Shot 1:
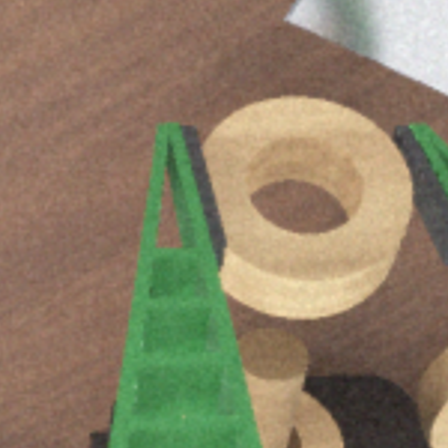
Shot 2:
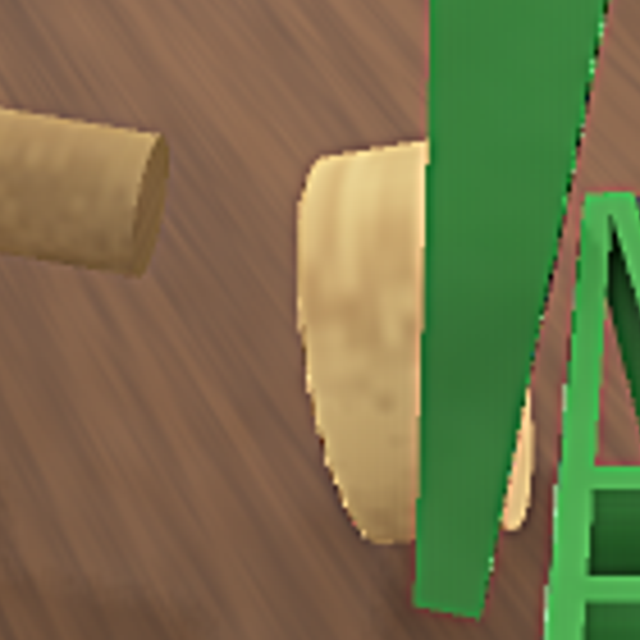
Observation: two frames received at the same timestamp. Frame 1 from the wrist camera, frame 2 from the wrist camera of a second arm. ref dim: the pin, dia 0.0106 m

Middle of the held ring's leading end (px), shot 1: (295, 226)
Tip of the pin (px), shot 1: (272, 354)
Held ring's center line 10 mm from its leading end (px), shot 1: (304, 183)
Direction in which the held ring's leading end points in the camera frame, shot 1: [0.09, 0.60, 0.80]
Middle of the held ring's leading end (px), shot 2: (353, 349)
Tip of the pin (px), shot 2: (150, 206)
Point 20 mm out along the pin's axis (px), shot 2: (419, 254)
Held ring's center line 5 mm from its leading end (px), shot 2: (419, 340)
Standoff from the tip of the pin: 16.1 mm
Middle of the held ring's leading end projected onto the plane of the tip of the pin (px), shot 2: (141, 310)
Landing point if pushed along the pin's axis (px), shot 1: (276, 314)
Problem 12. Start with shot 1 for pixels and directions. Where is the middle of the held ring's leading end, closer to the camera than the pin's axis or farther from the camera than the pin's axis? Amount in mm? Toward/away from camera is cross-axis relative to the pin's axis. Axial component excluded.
Farther, 8.5 mm
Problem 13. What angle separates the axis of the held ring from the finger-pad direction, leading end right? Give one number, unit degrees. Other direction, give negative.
5
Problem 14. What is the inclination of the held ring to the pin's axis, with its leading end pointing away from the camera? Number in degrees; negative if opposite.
20
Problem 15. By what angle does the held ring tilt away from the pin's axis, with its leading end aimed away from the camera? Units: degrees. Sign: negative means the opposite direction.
20
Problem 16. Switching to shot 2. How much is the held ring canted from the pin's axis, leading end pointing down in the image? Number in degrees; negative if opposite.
18
